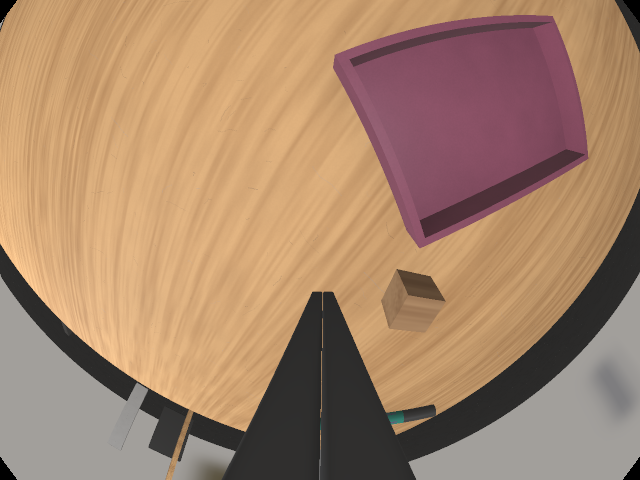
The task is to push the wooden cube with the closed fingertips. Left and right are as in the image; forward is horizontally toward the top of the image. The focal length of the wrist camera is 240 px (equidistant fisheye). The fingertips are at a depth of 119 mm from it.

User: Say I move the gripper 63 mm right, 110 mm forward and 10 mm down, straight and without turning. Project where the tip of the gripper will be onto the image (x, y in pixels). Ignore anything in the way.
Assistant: [461, 81]

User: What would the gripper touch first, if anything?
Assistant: The tray
